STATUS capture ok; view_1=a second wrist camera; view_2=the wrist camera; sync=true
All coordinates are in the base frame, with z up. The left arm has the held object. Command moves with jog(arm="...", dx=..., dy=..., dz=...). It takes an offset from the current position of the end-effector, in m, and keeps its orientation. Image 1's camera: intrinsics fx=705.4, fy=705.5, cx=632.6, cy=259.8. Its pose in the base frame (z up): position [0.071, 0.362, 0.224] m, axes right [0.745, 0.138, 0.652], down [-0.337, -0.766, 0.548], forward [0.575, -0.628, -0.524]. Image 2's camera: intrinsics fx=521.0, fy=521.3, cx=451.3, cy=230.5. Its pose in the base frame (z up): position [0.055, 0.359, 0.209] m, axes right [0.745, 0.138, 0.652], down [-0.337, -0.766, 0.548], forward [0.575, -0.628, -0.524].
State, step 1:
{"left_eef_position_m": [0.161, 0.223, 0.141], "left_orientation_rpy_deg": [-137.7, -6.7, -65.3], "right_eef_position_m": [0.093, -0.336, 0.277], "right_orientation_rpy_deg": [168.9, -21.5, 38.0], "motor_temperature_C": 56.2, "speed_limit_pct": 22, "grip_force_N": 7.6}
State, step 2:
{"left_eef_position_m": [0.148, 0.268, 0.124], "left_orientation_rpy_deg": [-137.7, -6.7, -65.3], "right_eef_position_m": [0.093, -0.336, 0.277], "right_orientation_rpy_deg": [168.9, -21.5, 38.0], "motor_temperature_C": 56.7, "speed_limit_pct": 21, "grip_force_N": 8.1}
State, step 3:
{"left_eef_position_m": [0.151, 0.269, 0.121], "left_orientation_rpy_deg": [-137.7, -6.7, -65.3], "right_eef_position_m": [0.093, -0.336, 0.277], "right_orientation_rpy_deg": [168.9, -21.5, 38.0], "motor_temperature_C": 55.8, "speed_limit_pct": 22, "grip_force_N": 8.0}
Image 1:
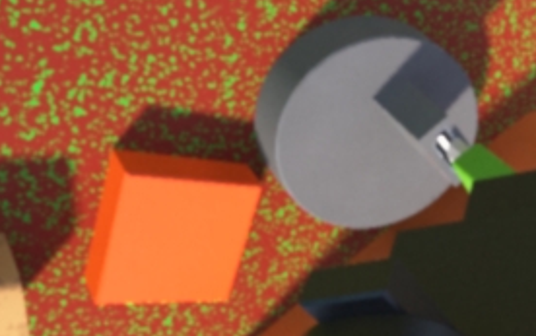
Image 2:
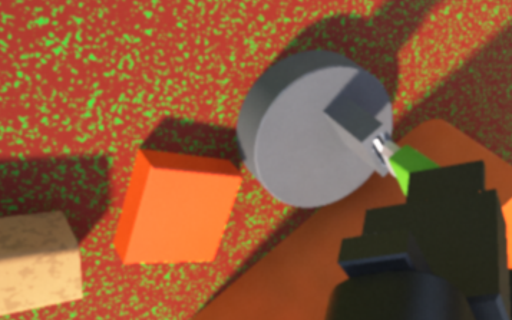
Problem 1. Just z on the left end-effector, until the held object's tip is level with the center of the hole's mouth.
jog(arm="left", dx=0.000, dy=0.000, dz=-0.003)

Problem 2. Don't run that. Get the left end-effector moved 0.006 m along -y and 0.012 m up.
jog(arm="left", dx=0.000, dy=-0.006, dz=0.012)
